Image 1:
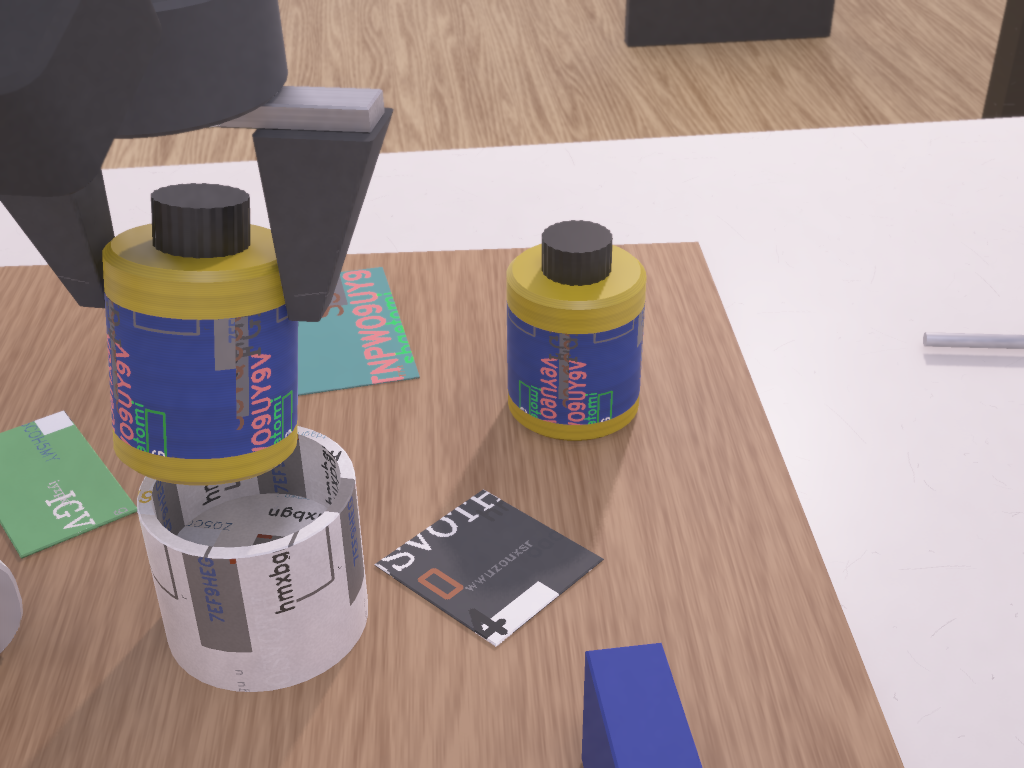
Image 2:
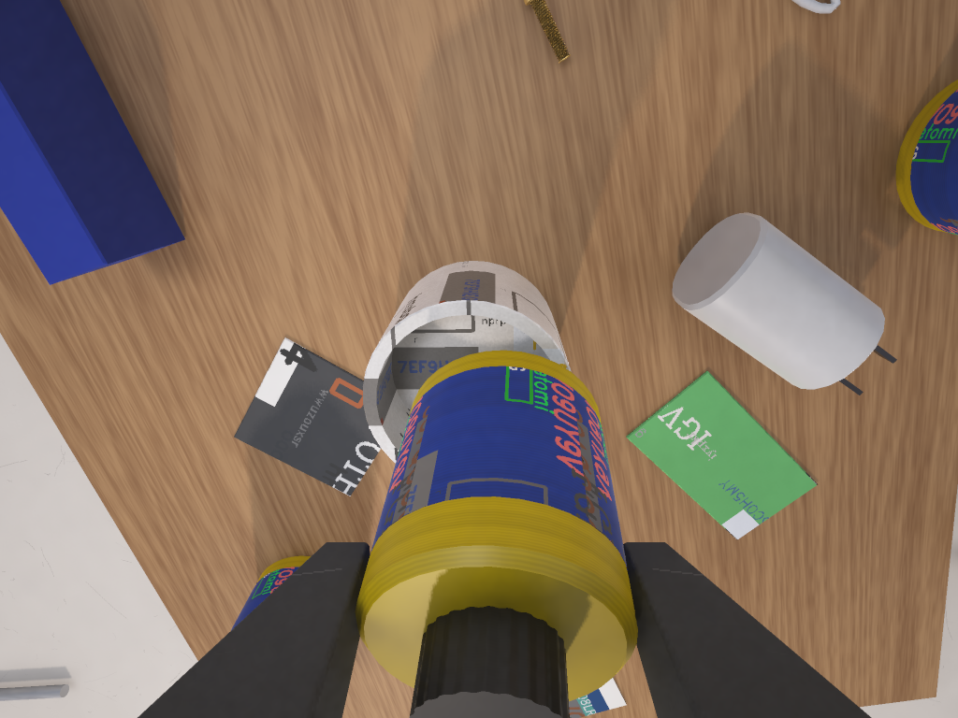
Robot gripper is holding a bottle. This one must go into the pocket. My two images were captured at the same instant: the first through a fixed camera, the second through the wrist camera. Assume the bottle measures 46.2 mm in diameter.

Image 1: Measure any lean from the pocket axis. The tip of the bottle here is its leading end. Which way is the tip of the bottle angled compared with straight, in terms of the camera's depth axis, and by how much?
Toward the camera, 9°
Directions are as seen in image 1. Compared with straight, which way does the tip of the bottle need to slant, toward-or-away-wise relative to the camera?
Away from the camera
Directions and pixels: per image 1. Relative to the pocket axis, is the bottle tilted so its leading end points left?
yes
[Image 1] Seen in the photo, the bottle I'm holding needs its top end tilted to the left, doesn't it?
Yes
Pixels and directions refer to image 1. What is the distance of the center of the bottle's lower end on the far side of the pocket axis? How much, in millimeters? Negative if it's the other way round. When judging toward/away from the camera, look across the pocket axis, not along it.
4.3
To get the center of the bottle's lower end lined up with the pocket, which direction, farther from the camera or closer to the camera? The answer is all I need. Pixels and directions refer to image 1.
closer
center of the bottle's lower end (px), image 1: (207, 447)
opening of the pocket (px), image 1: (247, 484)
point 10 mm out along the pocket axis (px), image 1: (242, 454)
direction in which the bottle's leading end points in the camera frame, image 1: [-0.07, 0.92, 0.39]
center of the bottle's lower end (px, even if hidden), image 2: (504, 424)
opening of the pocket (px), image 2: (468, 403)
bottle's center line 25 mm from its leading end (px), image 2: (500, 503)
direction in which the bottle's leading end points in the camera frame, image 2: [0.07, -0.55, 0.83]
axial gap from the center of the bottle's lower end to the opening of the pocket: 11.2 mm
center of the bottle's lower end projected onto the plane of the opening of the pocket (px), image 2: (503, 404)
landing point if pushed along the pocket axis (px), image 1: (213, 480)
